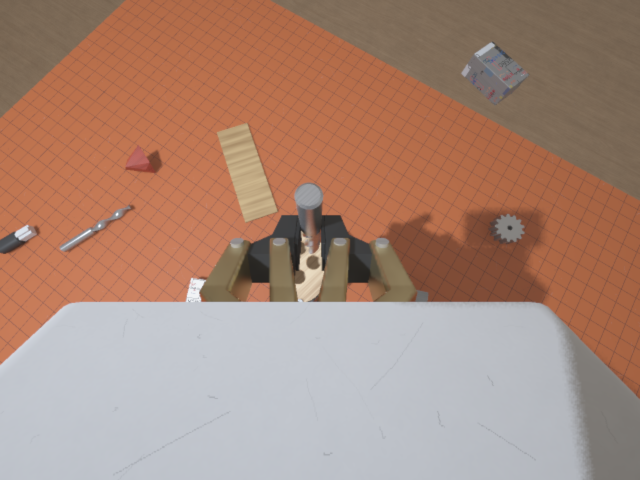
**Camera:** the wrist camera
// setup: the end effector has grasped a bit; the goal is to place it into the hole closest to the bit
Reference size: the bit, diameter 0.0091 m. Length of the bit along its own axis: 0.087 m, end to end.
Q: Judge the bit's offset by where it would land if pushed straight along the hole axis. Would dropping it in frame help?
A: Yes

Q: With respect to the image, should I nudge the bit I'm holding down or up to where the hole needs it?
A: down

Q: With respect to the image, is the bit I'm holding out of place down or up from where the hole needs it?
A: up
